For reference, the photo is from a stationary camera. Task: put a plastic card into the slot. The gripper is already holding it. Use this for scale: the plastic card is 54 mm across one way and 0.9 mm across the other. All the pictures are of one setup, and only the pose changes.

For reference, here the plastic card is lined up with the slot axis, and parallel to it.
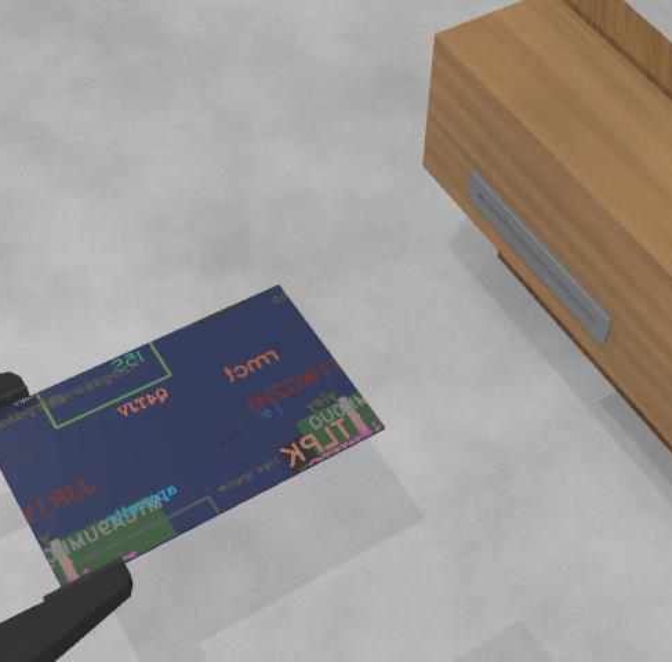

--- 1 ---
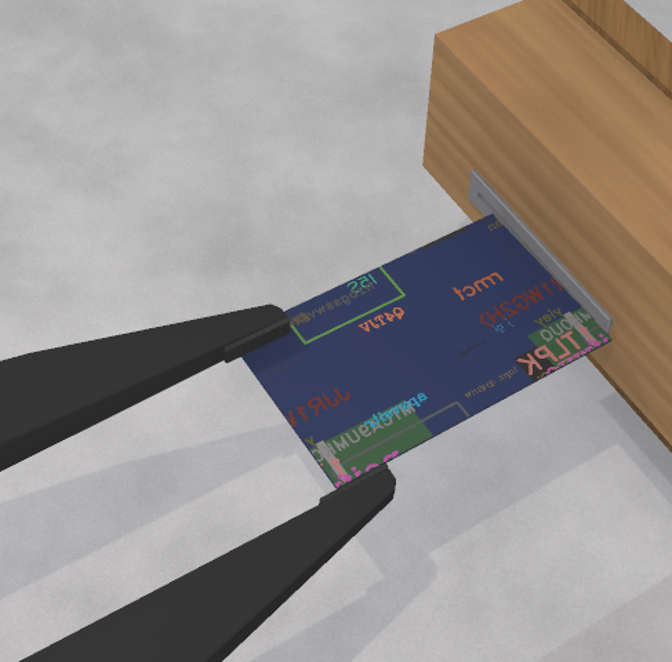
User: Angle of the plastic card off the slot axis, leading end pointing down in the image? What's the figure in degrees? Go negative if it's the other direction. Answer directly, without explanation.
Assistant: -1
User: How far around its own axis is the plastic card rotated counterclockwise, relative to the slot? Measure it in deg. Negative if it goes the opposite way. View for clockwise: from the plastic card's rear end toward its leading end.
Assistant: 1
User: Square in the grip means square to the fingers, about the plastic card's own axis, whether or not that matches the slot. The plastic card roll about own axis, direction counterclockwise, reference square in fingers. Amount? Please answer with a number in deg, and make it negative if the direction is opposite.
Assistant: 8
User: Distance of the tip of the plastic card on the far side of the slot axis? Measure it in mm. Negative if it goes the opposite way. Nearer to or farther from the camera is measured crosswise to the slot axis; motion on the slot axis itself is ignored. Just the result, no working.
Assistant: -7
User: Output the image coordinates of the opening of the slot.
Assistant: (534, 255)
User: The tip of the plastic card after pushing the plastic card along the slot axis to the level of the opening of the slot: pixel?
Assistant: (554, 272)
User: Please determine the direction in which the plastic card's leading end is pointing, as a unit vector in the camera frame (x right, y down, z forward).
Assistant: [0.83, -0.41, 0.37]
